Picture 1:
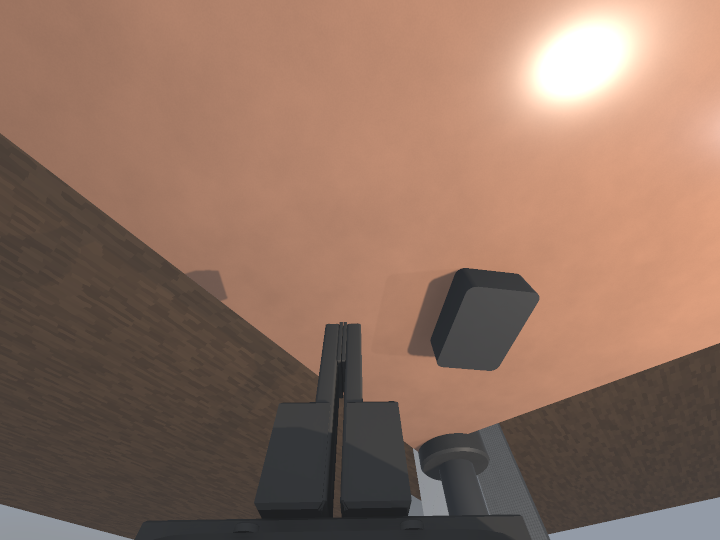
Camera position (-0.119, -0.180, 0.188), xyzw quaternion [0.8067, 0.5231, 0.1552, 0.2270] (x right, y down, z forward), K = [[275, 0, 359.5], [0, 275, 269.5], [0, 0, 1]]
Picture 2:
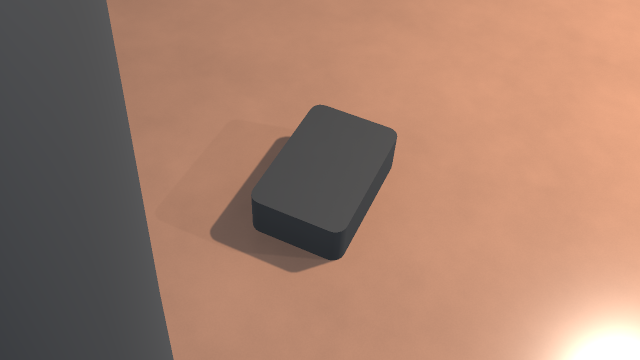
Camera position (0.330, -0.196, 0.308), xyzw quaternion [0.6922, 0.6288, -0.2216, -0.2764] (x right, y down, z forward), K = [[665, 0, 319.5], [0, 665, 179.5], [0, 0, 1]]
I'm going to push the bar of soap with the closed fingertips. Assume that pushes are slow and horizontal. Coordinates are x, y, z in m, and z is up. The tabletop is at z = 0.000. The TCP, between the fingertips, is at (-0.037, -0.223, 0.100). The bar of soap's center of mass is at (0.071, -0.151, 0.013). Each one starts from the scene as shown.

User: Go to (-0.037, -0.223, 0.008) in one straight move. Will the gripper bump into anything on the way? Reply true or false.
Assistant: false

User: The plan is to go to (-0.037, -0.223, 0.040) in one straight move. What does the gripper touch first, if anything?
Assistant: Nothing

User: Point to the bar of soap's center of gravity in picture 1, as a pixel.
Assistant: (478, 322)
